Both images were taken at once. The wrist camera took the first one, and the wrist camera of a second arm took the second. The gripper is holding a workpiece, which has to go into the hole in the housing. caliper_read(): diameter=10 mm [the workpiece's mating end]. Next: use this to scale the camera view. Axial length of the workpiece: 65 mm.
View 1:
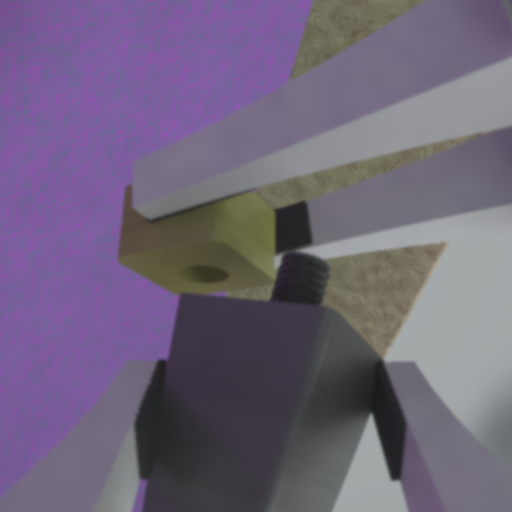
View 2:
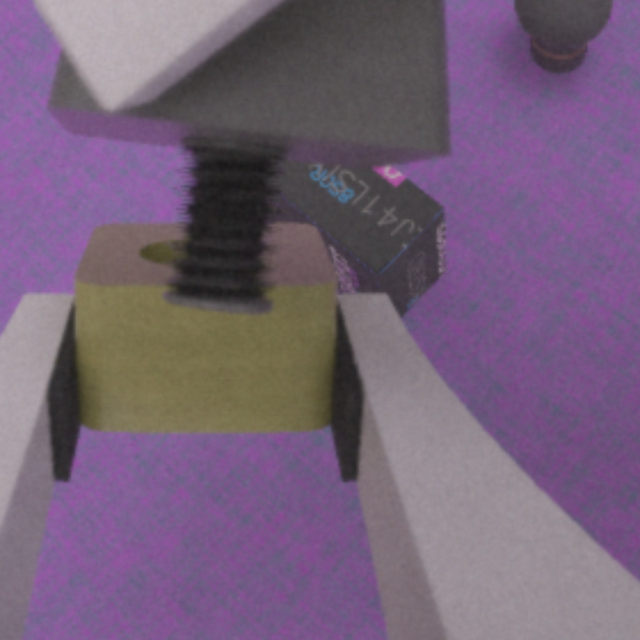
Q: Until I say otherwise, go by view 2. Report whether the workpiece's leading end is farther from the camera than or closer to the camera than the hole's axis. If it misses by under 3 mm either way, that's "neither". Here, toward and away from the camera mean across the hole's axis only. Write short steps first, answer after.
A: View 2: tip at (217, 306), hole at (187, 252)
View 1: tip at (306, 262), hole at (203, 274)
Let g be the gap along the axis, d the offset away from view 2's camera, and s the offset to the right in view 2
s ≈ 2.8 mm
In view 2 it looks -4.7 mm out along the axis: 0.96 g + 0.27 d = -4.7
In view 1 it looks 19.2 mm across the axis (right is positive): -0.86 d - 0.51 s = 19.2
Solving: g = 1.9 mm, d = -24.0 mm
Final answer: Closer
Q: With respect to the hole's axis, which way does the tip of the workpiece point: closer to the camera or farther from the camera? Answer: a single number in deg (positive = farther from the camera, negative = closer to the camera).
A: -14
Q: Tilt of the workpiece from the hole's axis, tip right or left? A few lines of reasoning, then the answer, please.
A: Tip at (217, 306)
20 mm back along its center line: (243, 76)
If it were straight, that would be at (217, 74)
The difference has a component of 27.0 px right
At about 11.8 px/mm, that's 27.0 / 11.8 = 2.3 mm
Its tail end leans asin(2.3 / 20) = 7° that way, so its tip points left
Final answer: Left
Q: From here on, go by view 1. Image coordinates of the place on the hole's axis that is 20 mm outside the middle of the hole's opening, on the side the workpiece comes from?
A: (200, 369)
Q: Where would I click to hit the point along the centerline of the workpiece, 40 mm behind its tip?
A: (248, 471)
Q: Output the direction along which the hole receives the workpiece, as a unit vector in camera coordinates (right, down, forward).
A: [0.00, -0.90, 0.43]
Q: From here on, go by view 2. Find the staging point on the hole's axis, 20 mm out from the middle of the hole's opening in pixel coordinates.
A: (187, 69)
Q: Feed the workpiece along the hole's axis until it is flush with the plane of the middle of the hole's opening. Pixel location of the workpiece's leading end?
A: (217, 328)
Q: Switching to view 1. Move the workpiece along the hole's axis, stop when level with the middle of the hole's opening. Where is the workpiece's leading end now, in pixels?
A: (306, 252)
